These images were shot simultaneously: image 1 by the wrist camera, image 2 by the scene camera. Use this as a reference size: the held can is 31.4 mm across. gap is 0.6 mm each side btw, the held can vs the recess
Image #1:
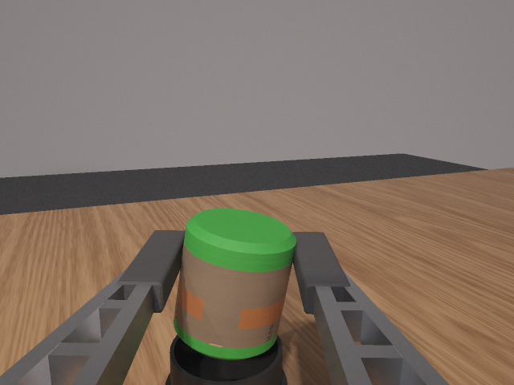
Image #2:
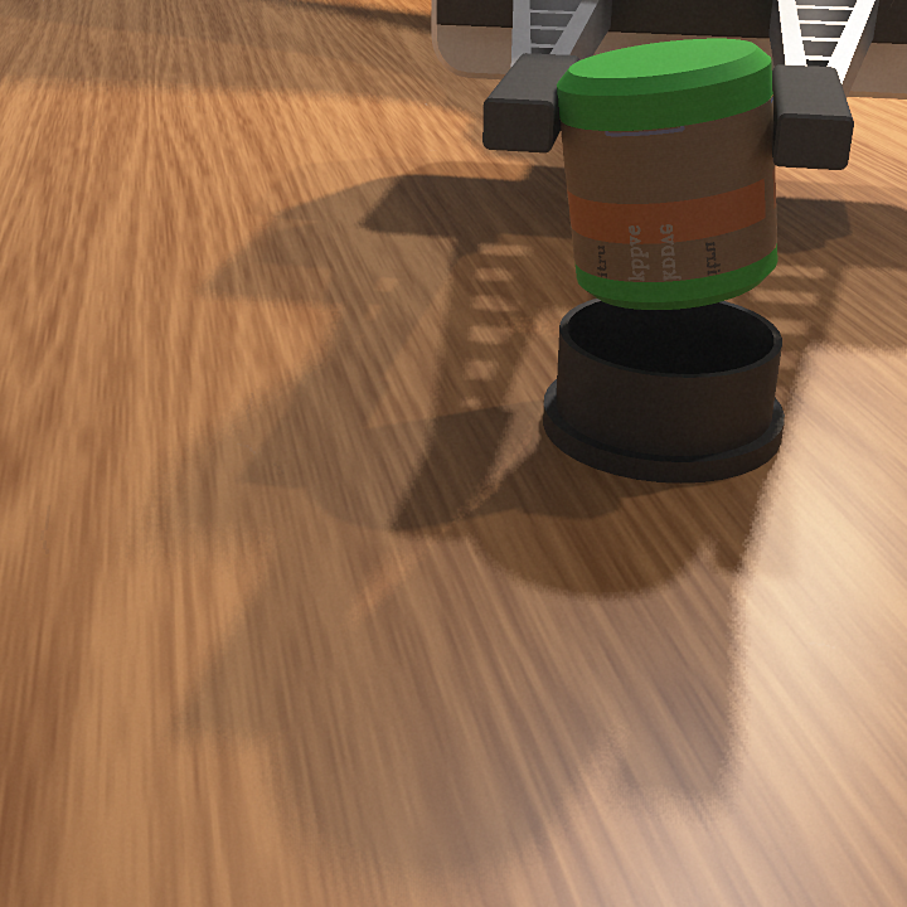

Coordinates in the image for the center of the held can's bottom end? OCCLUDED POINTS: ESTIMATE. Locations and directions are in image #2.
[676, 279]
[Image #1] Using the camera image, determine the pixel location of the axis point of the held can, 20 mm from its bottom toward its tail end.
[235, 270]
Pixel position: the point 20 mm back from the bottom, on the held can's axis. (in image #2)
[667, 154]
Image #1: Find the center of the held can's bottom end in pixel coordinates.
[225, 330]
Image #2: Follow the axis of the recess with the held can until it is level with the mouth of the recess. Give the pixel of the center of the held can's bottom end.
[672, 323]
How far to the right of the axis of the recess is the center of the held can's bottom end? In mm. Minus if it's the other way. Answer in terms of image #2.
0
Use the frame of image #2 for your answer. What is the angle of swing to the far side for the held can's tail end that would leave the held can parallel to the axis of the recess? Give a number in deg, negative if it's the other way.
-1
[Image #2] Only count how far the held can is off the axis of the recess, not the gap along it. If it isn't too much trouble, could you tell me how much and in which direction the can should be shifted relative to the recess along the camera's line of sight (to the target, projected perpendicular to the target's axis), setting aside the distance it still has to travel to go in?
3 mm toward the camera
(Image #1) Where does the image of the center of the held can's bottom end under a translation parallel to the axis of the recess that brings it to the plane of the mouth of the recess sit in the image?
[225, 352]
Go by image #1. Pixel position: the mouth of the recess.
[226, 345]
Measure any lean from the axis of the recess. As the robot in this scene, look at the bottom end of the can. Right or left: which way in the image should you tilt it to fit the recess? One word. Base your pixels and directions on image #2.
left
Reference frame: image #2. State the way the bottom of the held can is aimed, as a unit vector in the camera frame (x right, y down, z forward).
[0.14, 0.89, 0.43]
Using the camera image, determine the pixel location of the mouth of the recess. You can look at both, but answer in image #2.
[669, 331]
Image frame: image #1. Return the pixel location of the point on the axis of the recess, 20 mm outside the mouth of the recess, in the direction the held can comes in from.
[226, 287]
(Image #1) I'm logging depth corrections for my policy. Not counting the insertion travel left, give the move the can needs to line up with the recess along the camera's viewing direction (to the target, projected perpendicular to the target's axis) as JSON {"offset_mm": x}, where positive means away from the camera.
{"offset_mm": 3}
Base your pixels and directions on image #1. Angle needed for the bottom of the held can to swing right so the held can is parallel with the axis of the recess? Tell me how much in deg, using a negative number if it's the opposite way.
9
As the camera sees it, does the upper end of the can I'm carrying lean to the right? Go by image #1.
Yes
